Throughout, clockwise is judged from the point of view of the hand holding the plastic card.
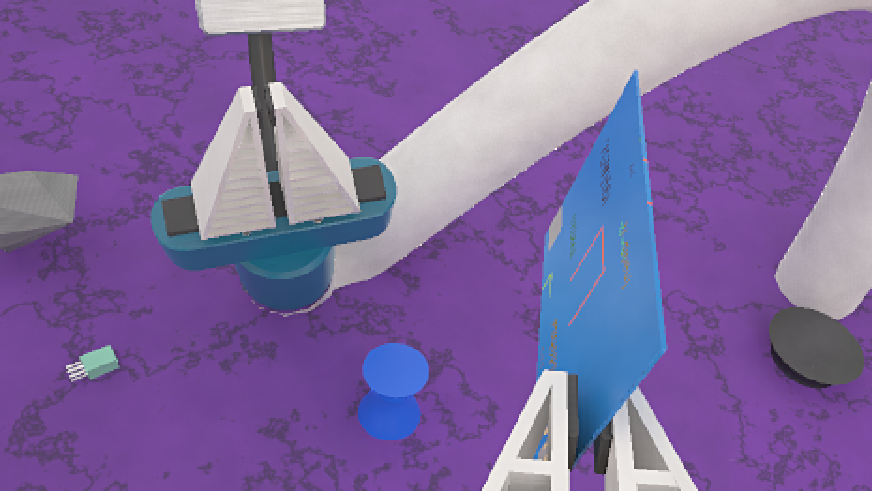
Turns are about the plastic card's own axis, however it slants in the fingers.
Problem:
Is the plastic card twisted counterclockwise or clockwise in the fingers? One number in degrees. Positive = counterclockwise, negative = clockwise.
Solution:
-18
